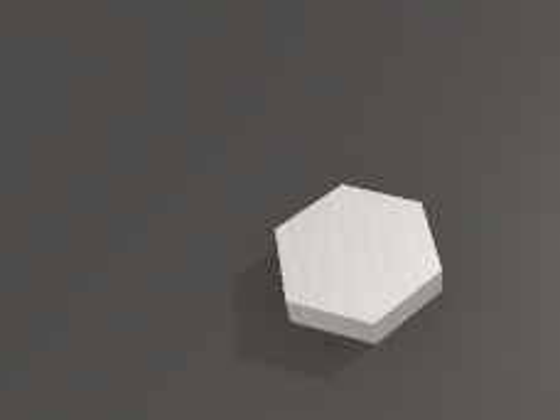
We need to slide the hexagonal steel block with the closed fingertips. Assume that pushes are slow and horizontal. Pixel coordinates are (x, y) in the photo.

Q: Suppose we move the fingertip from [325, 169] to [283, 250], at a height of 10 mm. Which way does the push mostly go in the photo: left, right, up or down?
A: down

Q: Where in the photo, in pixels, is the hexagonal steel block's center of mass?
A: [358, 260]

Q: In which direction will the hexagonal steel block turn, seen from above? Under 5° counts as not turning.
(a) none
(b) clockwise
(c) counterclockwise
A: c
